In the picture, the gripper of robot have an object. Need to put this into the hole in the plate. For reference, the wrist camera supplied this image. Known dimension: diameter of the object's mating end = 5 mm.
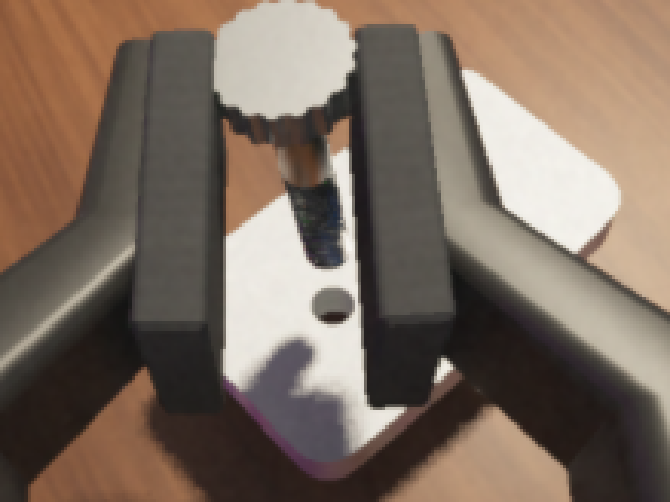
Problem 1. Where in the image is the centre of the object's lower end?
[327, 251]

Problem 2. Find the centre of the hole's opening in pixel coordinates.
[332, 305]

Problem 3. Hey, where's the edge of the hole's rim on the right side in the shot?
[355, 303]

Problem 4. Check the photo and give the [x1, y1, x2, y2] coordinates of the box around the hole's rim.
[310, 285, 355, 325]

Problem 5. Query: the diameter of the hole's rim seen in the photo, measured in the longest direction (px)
45 px

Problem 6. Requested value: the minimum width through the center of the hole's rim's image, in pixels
40 px

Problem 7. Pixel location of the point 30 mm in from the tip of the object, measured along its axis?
[286, 83]

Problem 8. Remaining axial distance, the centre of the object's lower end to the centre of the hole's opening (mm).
14.0 mm

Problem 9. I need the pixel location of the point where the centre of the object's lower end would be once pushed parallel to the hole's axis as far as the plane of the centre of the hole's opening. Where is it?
[332, 305]

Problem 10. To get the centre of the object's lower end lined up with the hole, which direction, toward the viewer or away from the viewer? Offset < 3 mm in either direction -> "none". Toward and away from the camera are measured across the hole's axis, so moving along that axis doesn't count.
none

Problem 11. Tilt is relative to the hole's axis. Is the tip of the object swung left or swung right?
It's swung right.

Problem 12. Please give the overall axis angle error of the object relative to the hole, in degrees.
4°
